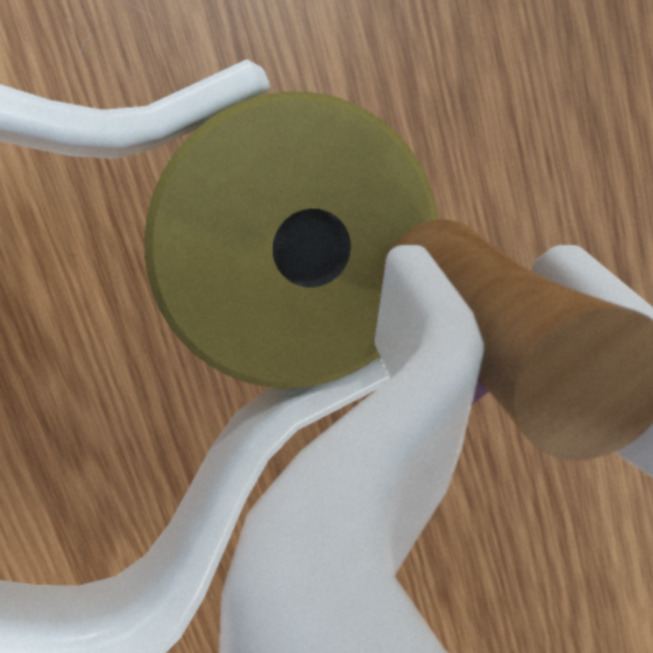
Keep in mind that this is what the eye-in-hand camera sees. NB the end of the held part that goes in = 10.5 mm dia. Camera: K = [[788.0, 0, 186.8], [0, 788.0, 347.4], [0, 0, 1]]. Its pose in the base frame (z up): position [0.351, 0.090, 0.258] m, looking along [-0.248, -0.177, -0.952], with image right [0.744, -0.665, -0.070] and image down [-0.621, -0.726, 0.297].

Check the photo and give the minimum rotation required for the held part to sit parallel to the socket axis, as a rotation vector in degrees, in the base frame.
[-9, 3, 1]
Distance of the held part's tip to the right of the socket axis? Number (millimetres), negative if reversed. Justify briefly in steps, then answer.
Tip at (417, 262), socket at (311, 248)
Gap along the axis ≈ 0.8 mm
Pushed straight in, it lands at (415, 261)
Its miss has a component of 104.5 px to the right
Scale that way ≈ 6.94 px/mm
Offset = 104.5 / 6.94 = 15.1 mm
Answer: +15.1
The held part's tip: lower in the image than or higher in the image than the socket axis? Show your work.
Tip at (417, 262), socket at (311, 248)
Gap along the axis ≈ 0.8 mm
Pushed straight in, it lands at (415, 261)
Its miss has a component of 13.3 px toward the bottom of the picture
Scale that way ≈ 7.0 px/mm
Offset = 13.3 / 7.0 = 1.9 mm
Answer: lower
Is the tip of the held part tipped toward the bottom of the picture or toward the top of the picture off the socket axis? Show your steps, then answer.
Tip at (417, 262)
30 mm back along its center line: (518, 333)
If it were straight, that would be at (504, 293)
The difference has a component of 40.5 px toward the bottom of the picture
At about 9.3 px/mm, that's 40.5 / 9.3 = 4.4 mm
Its back end leans asin(4.4 / 30) = 8° that way, so its tip points toward the top of the picture
Answer: up
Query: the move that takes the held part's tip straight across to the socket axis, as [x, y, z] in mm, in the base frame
[-9.9, 11.4, 1.2]
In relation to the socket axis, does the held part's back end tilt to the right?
yes
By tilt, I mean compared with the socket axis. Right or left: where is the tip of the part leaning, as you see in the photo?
left
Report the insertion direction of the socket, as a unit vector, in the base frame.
[-0.12, 0.00, -0.99]
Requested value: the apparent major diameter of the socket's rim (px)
80
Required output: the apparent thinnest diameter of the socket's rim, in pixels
77
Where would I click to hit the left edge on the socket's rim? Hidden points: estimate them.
(272, 248)
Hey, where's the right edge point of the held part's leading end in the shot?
(446, 261)
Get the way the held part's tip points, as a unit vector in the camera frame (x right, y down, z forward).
[-0.09, -0.36, 0.93]
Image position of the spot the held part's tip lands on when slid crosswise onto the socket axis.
(312, 249)
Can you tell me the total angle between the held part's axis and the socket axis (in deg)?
9
